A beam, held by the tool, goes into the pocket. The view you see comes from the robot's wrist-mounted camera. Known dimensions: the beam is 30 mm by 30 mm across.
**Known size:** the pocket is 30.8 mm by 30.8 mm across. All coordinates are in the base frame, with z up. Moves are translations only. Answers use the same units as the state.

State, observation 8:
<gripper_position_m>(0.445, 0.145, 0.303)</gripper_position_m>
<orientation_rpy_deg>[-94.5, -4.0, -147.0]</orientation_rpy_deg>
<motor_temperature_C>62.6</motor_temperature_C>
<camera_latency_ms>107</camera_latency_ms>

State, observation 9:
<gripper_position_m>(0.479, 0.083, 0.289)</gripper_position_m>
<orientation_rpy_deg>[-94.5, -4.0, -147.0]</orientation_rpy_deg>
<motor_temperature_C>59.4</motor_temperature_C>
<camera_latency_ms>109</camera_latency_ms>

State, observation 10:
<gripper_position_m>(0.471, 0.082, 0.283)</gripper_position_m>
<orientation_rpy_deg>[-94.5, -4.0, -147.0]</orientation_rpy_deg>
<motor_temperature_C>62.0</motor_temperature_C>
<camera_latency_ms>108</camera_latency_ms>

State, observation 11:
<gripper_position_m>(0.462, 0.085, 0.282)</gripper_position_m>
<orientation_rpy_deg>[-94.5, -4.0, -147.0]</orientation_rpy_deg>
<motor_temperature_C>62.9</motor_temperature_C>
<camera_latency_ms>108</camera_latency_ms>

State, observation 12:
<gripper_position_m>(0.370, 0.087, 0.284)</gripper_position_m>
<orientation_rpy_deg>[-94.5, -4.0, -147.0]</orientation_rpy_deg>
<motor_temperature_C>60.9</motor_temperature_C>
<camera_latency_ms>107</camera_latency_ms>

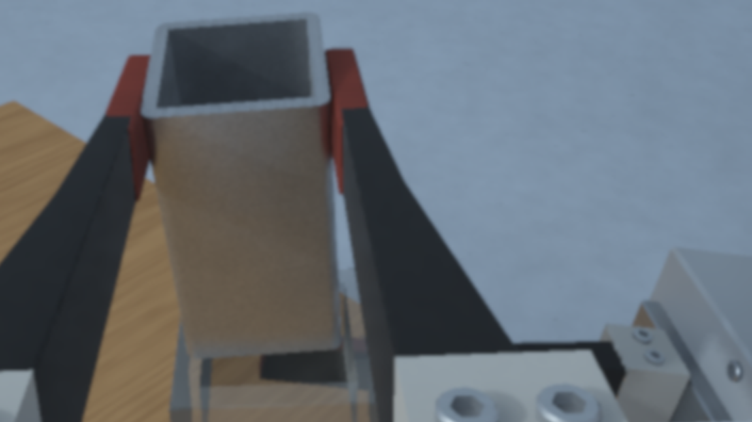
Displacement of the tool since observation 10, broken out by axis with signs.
(-0.101, 0.005, 0.001)
